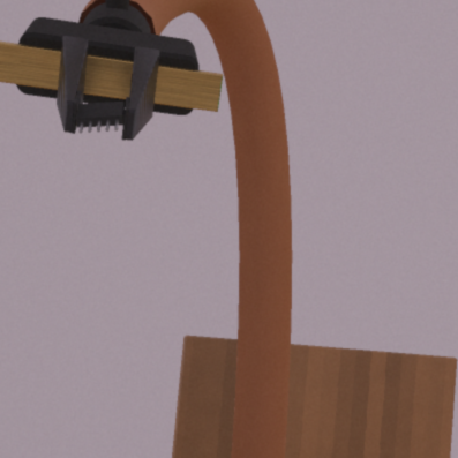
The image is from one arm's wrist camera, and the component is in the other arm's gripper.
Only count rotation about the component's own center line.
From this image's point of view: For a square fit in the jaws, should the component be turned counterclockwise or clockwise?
Clockwise
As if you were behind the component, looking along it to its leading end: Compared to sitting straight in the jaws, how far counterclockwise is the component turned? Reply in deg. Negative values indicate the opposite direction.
-13
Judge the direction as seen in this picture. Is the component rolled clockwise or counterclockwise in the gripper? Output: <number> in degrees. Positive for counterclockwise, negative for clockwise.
+13
